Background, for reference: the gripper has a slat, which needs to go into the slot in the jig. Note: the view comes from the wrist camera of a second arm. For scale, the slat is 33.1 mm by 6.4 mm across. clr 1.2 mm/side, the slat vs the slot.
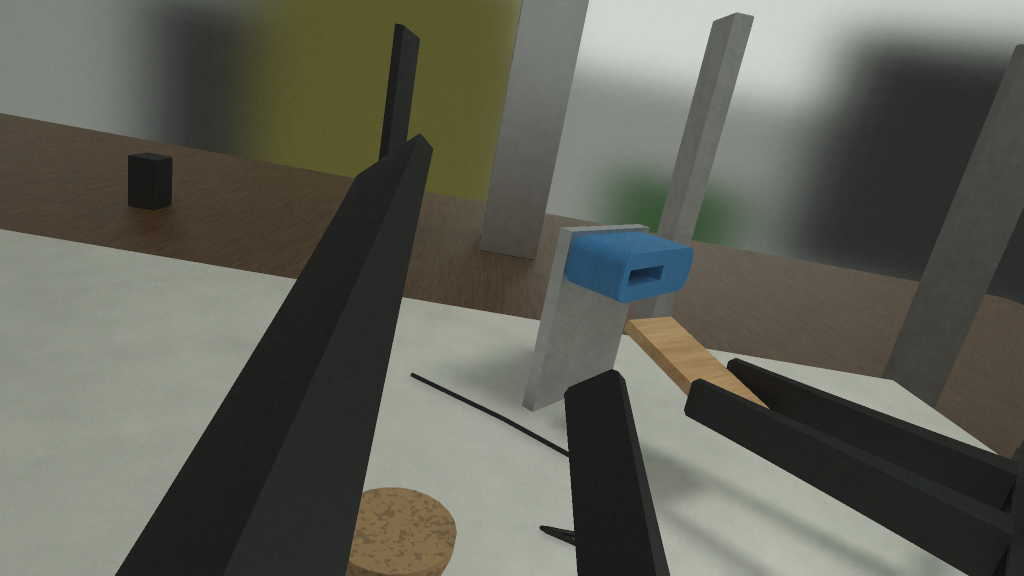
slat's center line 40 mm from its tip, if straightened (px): [720, 352]
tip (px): [647, 322]
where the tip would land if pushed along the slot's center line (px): [634, 317]
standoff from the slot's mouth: 7.8 mm
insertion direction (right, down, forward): [-0.73, -0.33, 0.59]

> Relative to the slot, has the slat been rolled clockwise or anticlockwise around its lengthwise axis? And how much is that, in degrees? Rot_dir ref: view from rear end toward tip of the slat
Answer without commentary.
anticlockwise, 2°

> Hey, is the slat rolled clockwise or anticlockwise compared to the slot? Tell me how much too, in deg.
anticlockwise, 2°
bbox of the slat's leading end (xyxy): [623, 316, 671, 329]
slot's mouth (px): [646, 275]

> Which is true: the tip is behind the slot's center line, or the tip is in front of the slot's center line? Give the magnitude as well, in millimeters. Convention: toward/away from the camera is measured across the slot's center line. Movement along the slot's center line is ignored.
behind, 6.5 mm
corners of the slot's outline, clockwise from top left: [630, 270], [664, 265], [659, 280], [626, 287]
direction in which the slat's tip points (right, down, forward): [-0.49, -0.59, 0.64]

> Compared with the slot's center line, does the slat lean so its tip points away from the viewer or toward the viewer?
away

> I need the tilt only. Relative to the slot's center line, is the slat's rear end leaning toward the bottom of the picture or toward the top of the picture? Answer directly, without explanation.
down

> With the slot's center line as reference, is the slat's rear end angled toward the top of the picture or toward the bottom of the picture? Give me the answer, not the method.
down
